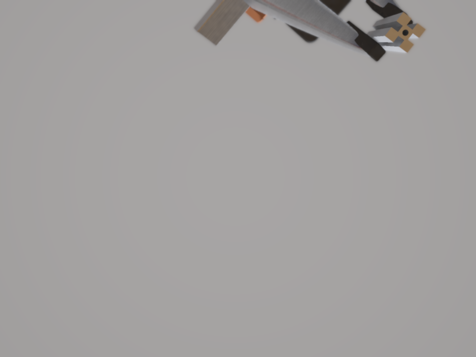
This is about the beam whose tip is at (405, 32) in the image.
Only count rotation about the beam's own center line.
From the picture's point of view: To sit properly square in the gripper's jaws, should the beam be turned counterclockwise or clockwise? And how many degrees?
clockwise, 5°
